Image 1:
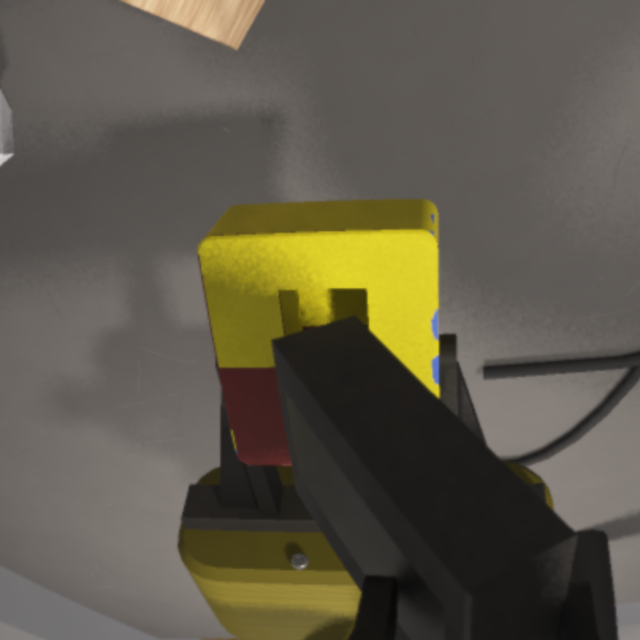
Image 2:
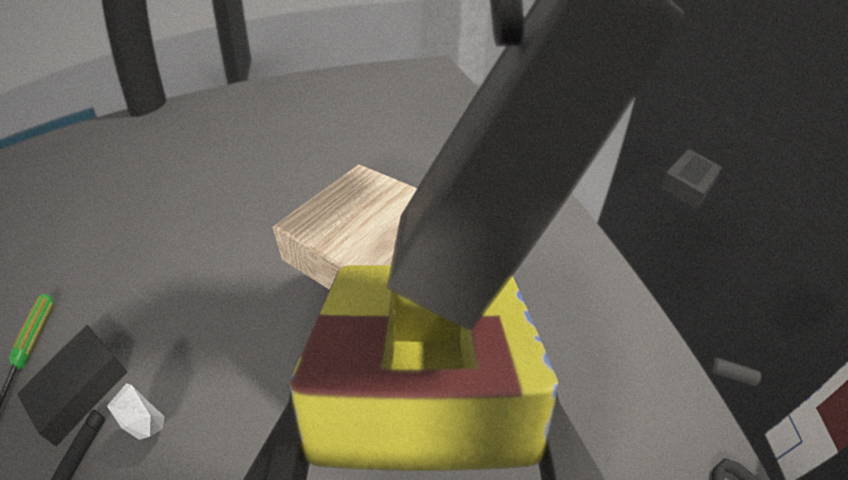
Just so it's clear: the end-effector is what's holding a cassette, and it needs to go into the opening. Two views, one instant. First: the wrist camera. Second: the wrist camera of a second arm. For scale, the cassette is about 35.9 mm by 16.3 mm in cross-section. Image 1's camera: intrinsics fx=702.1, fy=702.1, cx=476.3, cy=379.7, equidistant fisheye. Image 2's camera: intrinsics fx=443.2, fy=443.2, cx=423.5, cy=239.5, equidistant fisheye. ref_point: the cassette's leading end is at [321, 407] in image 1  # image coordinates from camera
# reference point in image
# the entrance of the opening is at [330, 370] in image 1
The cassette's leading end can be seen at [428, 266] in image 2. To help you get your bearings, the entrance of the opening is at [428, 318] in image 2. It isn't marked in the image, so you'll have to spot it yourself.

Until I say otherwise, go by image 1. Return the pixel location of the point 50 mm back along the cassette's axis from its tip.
[462, 585]
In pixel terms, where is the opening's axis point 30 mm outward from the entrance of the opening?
[308, 463]
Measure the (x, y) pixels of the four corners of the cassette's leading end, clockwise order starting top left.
[273, 340], [351, 317], [363, 462], [297, 486]
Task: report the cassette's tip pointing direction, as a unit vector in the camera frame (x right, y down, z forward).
[-0.55, -0.49, 0.68]
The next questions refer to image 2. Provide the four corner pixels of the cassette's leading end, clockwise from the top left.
[401, 219], [455, 250], [466, 329], [388, 289]
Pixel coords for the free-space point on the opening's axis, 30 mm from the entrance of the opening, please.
[429, 178]
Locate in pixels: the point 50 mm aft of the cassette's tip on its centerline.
[569, 49]
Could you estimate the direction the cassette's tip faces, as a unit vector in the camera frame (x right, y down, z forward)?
[-0.51, 0.80, 0.32]
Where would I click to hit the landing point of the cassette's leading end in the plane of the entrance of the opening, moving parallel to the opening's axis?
[428, 319]
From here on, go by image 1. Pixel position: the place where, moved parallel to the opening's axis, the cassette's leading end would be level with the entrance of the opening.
[330, 372]
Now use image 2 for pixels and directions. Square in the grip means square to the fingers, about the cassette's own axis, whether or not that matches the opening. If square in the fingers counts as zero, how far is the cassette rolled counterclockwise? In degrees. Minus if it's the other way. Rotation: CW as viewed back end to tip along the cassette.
-1
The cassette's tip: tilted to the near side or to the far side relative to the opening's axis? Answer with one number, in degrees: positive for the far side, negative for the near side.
2
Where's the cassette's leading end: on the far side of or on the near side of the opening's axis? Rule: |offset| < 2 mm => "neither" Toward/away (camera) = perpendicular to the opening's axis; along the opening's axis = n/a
neither
